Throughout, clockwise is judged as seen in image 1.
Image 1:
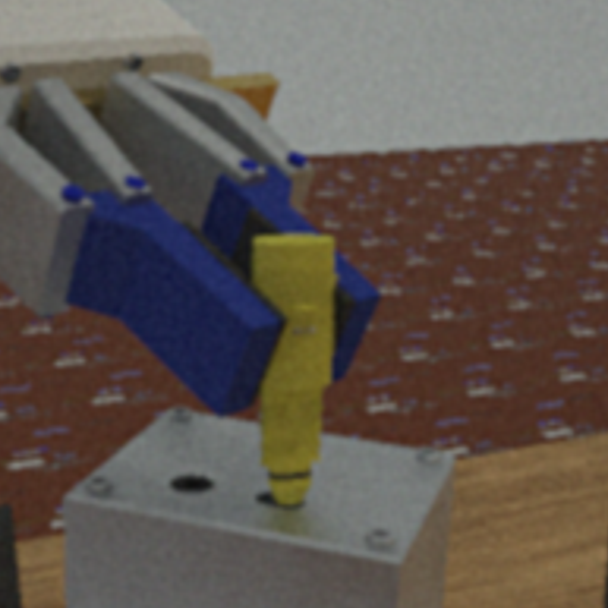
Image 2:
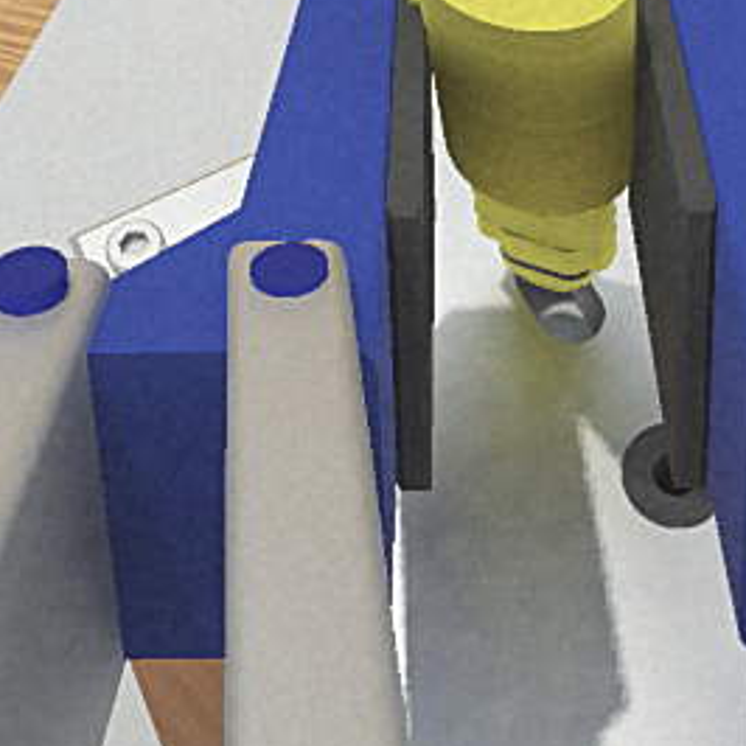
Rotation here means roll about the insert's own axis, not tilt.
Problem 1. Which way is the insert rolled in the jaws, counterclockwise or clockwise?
clockwise

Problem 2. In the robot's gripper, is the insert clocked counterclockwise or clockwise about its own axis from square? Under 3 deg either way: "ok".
clockwise
